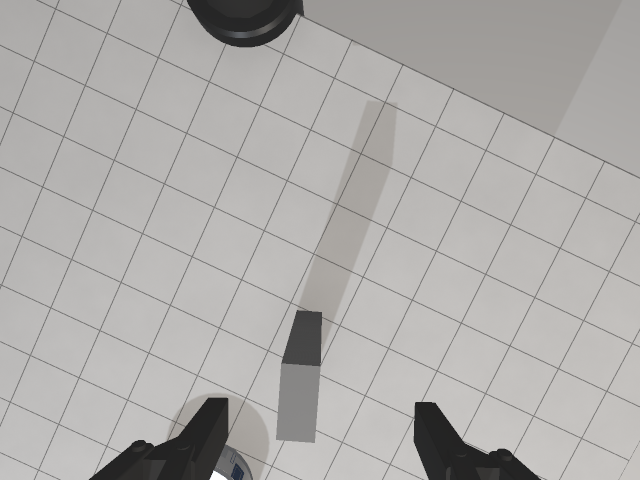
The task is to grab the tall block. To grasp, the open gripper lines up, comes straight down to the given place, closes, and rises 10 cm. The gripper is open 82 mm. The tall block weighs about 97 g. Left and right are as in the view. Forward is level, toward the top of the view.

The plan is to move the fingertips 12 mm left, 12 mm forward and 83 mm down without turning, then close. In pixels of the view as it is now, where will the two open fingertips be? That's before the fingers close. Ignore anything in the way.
(241, 333) and (366, 336)

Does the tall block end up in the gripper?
Yes.
